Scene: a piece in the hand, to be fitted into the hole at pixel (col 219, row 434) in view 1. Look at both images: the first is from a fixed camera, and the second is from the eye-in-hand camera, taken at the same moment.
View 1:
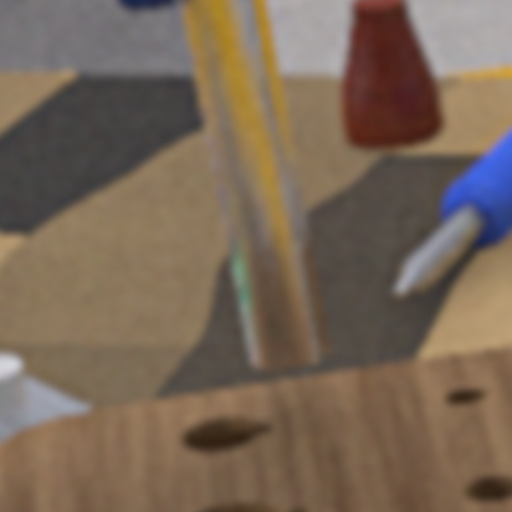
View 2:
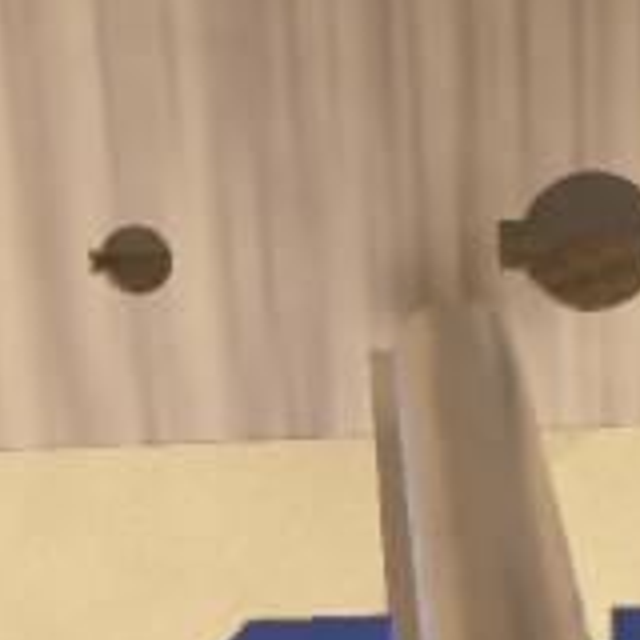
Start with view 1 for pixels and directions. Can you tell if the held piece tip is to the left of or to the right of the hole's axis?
right
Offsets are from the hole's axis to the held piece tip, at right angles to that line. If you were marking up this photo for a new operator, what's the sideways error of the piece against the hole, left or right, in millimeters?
Right, 9.8 mm
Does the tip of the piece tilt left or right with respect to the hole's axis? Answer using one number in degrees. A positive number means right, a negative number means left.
+2
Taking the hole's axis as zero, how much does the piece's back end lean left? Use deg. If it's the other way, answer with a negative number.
+2
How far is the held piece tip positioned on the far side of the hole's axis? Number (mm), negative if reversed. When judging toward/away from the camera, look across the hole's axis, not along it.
+5.9
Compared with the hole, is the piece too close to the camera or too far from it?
Too far
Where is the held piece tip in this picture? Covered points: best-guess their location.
(286, 357)
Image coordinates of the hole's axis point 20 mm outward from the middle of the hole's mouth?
(197, 290)
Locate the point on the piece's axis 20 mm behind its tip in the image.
(258, 215)
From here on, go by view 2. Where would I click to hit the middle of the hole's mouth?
(592, 241)
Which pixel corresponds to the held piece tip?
(455, 360)
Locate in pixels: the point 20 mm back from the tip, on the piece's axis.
(473, 467)
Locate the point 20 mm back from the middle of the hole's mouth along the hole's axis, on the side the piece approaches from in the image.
(613, 336)
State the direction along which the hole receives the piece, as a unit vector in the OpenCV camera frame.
[-0.01, -0.41, 0.91]
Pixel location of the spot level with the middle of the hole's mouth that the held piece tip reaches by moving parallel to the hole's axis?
(453, 329)
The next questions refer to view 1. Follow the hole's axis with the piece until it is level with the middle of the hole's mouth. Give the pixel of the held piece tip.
(292, 403)
